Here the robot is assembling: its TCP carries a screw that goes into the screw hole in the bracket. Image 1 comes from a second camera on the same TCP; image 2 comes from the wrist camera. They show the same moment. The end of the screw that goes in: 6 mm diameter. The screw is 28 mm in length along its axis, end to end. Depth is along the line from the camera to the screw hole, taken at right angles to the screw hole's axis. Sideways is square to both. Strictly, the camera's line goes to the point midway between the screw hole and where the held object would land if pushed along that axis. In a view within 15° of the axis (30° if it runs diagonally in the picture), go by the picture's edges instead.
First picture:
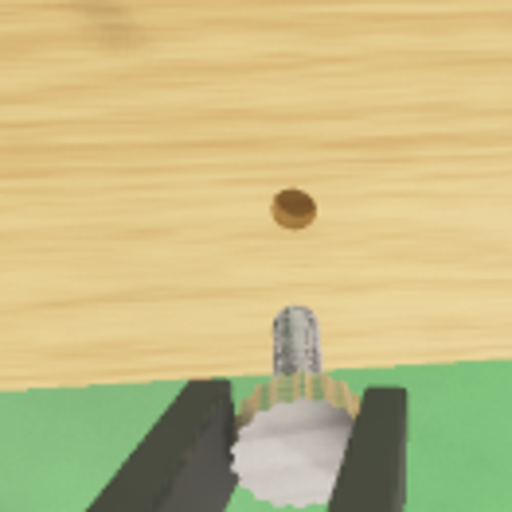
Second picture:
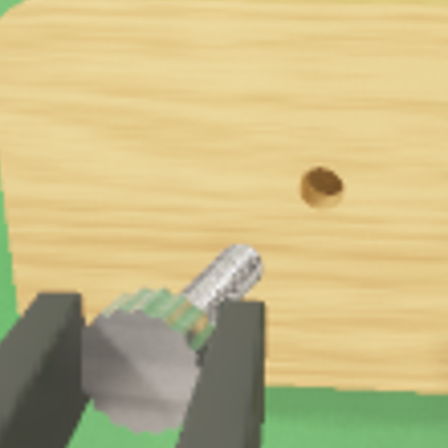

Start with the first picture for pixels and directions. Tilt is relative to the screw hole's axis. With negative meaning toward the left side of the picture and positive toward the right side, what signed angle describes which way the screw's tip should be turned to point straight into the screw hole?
+8°

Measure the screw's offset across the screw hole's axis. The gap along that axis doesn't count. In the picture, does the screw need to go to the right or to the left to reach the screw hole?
It needs to go to the left.

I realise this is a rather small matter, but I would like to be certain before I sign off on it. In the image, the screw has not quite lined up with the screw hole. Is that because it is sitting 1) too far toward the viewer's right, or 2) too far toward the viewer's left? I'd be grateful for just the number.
1

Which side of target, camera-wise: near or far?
Far.

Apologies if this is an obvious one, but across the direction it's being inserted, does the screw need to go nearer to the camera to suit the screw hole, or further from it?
nearer

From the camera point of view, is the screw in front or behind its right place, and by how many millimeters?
Behind, 2 mm
